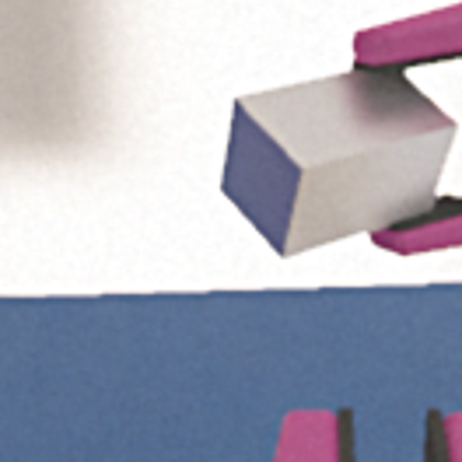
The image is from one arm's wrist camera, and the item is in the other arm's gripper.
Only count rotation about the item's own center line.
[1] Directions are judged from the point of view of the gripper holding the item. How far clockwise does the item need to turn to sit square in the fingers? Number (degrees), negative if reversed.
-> 29

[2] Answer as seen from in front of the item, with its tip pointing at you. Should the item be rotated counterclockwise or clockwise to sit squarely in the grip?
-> Counterclockwise

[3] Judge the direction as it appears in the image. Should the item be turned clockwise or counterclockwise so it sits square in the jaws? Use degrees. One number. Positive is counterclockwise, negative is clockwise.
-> 29
